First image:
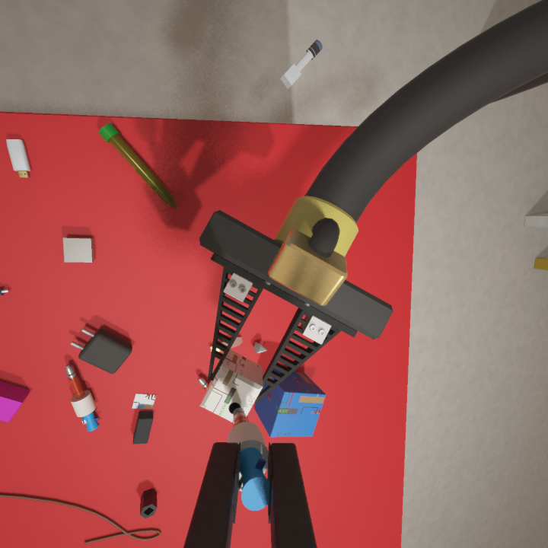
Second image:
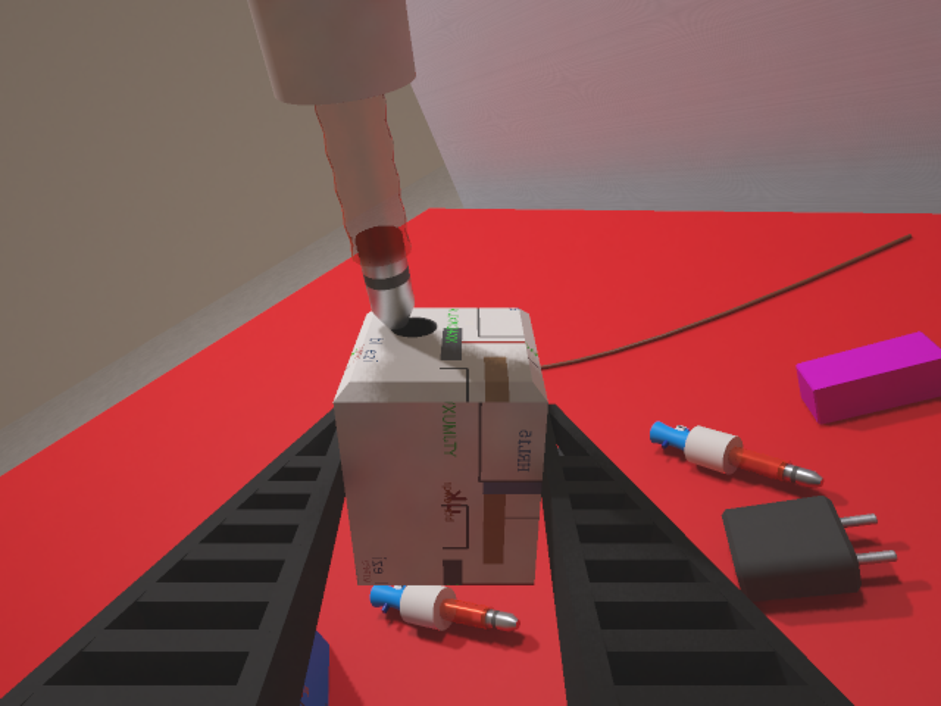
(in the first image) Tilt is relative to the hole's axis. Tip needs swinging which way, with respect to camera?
Toward the camera.
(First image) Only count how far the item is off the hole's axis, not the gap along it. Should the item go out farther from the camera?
No
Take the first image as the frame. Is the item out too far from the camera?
Yes
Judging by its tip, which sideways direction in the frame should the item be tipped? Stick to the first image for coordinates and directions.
Right
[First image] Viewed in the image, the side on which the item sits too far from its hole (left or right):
Right
